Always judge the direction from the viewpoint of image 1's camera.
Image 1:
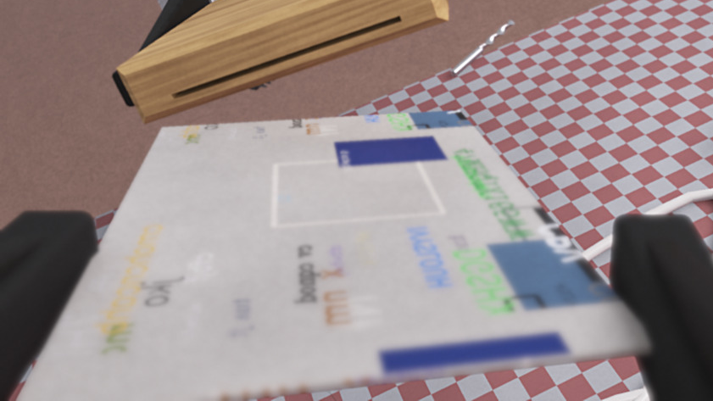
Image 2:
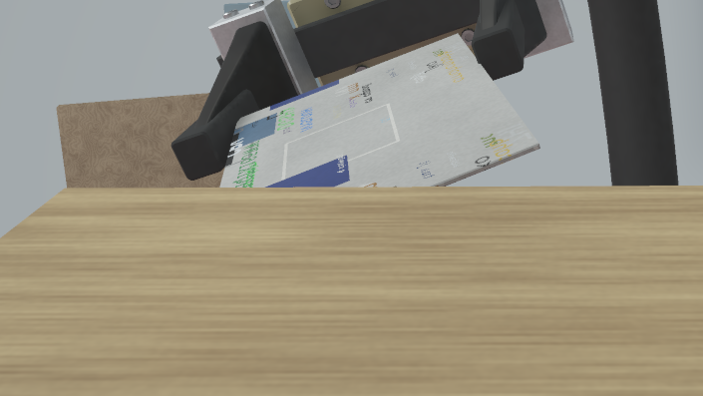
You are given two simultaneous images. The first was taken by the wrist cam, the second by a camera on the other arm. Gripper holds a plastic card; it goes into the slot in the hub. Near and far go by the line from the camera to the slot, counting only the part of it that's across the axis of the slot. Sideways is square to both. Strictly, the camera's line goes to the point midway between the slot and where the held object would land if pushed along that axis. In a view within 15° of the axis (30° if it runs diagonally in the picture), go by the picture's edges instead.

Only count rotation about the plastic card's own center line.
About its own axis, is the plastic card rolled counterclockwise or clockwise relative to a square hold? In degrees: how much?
0°
